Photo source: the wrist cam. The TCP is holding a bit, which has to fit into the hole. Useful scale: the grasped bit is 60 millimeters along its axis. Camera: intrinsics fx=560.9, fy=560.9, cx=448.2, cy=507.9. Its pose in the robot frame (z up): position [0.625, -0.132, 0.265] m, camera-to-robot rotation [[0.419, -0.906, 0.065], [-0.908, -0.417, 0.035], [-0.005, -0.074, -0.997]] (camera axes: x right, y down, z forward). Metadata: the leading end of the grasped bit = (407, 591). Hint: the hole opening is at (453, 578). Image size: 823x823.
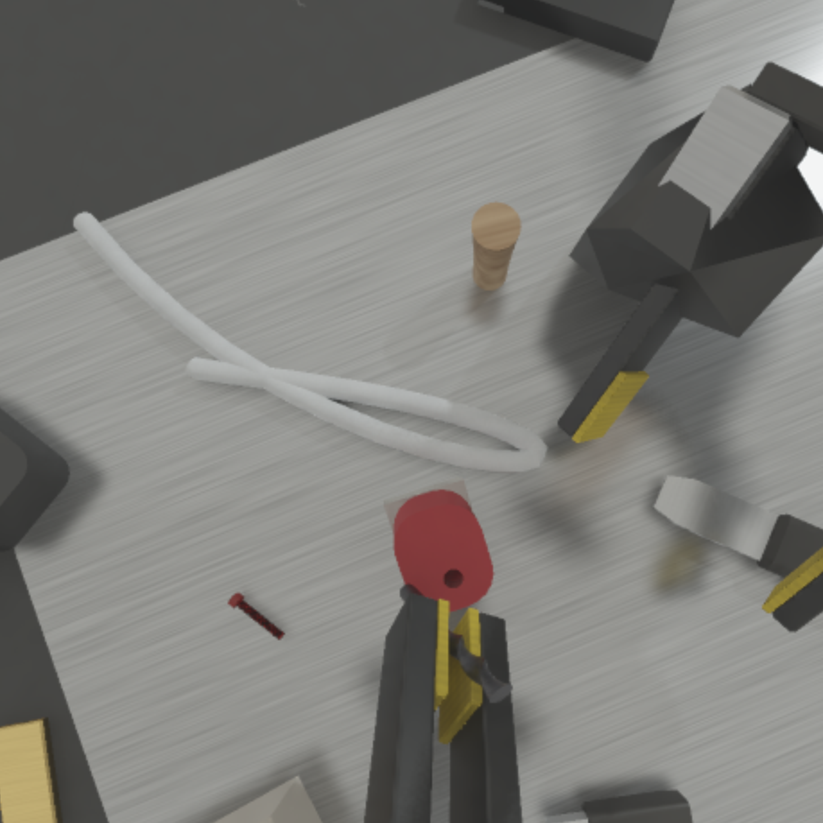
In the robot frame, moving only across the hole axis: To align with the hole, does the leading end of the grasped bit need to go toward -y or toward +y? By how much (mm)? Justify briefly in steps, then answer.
Move to the right ≈ 12.8 mm, along [0.56, -0.83, -0.05]
Move further from the camera ≈ -1.3 mm, along [-0.80, -0.52, -0.30]
y: 12.8 × -0.83 + -1.3 × -0.52 = -9.9 mm
Final answer: 9.9 mm -y
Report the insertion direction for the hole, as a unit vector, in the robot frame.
[0.23, 0.21, -0.95]
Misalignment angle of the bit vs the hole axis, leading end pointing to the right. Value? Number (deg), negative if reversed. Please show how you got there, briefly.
Leading end at (407, 591)
50 mm back along its center line: (478, 669)
If it were straight, that would be at (412, 692)
The difference has a component of 69.0 px to the right
At about 5.43 px/mm, that's 69.0 / 5.43 = 12.7 mm
Its rear end leans asin(12.7 / 50) = 15° that way, so its leading end points to the left
Final answer: -15
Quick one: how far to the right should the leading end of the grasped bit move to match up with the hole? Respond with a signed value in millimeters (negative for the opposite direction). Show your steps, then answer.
Leading end at (407, 591), hole at (453, 578)
Gap along the axis ≈ 0.6 mm
Pushed straight in, it lands at (407, 591)
Its miss has a component of 47.3 px to the left
Scale that way ≈ 3.7 px/mm
Offset = 47.3 / 3.7 = 12.8 mm
Final answer: 12.8
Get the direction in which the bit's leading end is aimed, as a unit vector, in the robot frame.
[0.06, 0.40, -0.92]
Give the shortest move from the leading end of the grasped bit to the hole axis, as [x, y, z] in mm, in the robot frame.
[8.2, -9.9, -0.2]
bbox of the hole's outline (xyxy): [443, 569, 463, 588]
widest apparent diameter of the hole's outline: 20 px
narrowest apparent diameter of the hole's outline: 19 px
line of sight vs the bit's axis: 23 degrees
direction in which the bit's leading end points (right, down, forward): [-0.33, -0.15, 0.93]
